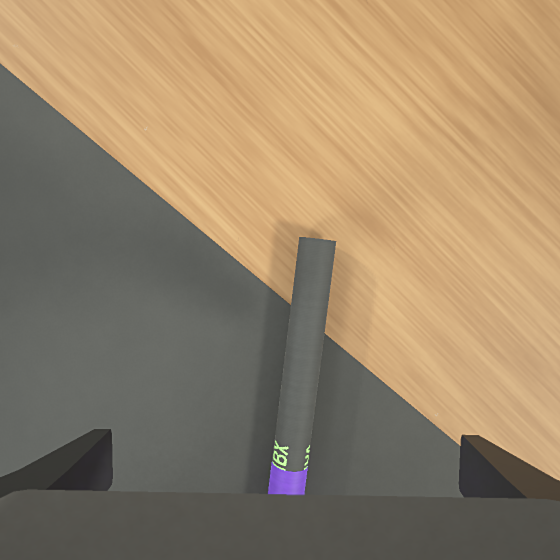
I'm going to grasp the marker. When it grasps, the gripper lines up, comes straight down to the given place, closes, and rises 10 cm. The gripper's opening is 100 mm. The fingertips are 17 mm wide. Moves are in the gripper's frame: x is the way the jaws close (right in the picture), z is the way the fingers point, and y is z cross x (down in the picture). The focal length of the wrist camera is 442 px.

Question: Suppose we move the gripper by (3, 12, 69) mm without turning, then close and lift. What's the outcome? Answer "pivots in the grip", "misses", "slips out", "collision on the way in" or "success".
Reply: success

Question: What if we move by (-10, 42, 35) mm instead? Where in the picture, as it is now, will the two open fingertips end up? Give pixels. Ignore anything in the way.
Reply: (125, 518) and (391, 523)

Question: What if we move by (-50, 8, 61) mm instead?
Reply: (54, 404) and (286, 407)

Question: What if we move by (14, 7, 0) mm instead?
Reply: (162, 479) and (509, 485)
